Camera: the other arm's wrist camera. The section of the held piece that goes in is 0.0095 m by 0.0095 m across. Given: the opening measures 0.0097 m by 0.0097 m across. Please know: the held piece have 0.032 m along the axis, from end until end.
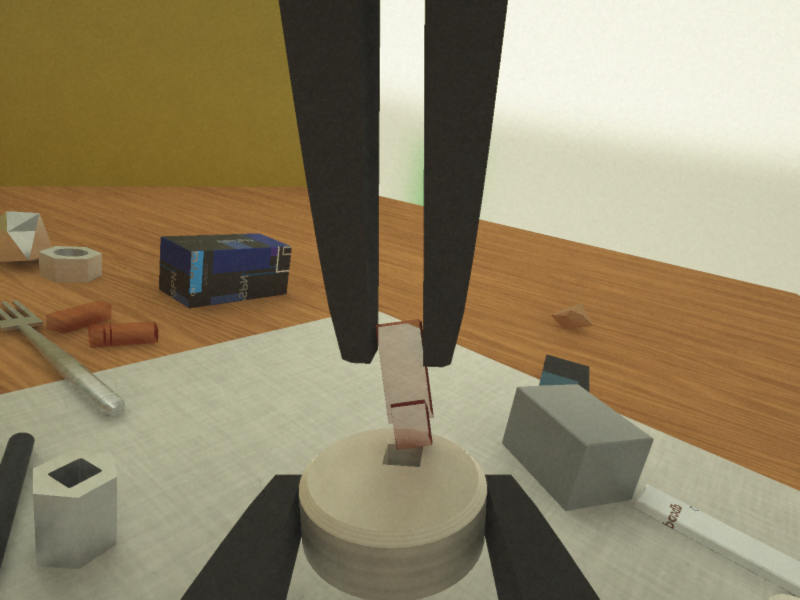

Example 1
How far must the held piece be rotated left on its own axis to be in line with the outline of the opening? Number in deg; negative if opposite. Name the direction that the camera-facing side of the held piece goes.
11.5
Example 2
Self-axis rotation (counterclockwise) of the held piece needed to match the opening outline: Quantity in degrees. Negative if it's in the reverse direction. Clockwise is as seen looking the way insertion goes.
-11.5
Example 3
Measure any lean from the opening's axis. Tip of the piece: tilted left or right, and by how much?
Right by 7.3°
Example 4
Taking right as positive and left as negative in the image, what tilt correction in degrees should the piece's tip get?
-7.3°
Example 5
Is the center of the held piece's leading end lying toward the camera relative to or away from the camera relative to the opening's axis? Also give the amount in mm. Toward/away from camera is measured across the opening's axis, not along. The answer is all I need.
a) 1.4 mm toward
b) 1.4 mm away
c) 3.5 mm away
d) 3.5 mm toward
c
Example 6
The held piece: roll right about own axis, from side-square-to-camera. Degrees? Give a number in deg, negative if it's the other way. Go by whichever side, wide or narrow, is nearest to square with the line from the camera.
2.3
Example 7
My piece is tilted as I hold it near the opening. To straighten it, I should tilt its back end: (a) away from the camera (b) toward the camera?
b
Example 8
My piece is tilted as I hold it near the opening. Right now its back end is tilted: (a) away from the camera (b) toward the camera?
a
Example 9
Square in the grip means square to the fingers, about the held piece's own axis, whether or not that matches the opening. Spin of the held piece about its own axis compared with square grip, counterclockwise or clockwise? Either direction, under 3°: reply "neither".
Counterclockwise
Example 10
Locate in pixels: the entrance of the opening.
(403, 455)
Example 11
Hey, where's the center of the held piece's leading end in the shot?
(413, 442)
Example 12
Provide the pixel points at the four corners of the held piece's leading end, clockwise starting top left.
(395, 439), (428, 434), (431, 445), (397, 450)
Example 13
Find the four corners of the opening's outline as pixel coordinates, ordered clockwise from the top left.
(387, 443), (423, 446), (420, 467), (381, 464)
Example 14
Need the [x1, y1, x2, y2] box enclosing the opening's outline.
[381, 443, 423, 467]
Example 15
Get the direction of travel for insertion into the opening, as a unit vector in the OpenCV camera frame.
[0.00, 0.96, 0.27]
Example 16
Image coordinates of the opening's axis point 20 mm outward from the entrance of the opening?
(403, 384)
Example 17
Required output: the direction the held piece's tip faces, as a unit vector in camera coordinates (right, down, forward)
[0.13, 0.99, 0.05]
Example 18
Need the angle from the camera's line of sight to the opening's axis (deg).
57.3
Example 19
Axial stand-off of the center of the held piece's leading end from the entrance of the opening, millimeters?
1.7 mm
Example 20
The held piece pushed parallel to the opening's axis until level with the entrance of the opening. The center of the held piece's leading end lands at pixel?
(413, 447)
